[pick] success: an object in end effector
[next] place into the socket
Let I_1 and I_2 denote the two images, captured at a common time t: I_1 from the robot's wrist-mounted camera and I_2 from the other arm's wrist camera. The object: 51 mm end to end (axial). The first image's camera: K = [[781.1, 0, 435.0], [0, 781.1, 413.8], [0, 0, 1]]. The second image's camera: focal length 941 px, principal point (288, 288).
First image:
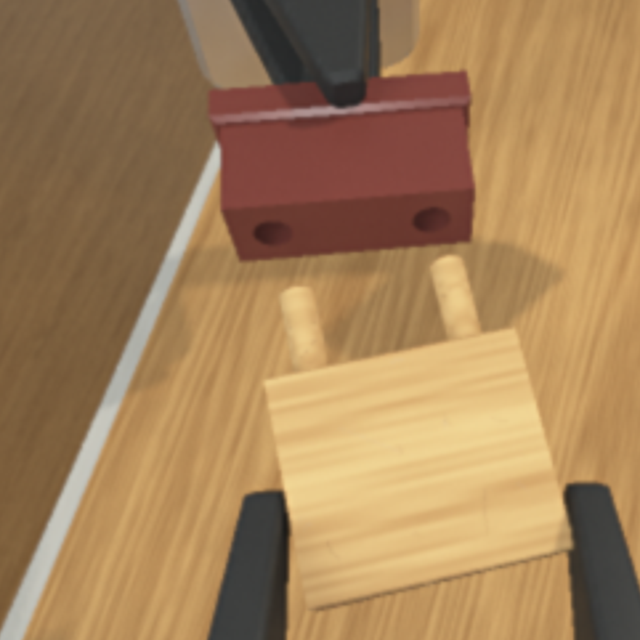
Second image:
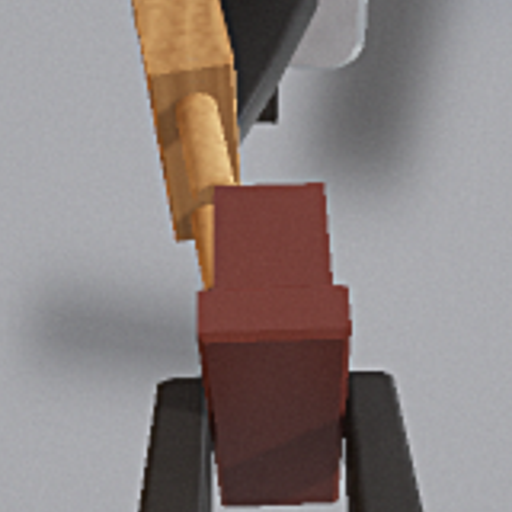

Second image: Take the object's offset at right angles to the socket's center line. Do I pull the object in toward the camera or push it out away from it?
Push it out away from the camera, 1.9 mm.
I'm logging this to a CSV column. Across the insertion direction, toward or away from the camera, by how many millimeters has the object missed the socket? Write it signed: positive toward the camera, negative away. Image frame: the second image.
1.9
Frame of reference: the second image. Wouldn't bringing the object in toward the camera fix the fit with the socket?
No
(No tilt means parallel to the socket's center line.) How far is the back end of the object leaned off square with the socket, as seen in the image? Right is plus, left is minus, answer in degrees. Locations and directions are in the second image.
-10.2°
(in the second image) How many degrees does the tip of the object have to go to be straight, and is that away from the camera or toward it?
6.8°, toward the camera
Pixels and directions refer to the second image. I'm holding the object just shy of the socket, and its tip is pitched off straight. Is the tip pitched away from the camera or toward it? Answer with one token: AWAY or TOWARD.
AWAY
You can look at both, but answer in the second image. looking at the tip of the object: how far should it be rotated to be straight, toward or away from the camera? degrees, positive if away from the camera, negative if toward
-6.8°
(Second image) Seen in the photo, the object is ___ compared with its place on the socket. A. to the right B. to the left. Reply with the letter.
B
